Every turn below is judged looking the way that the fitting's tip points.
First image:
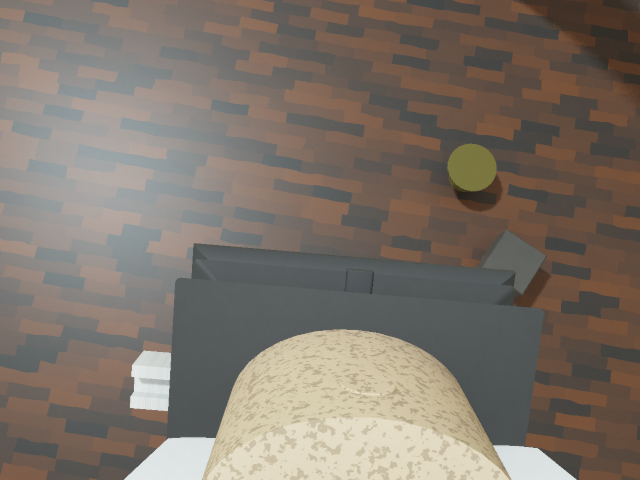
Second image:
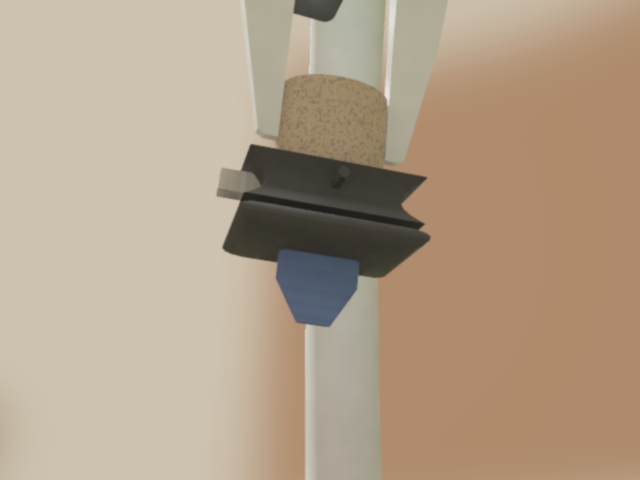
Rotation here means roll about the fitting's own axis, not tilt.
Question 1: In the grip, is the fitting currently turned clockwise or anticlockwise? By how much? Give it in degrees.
clockwise, 3°
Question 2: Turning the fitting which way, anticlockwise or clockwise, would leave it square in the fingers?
anticlockwise
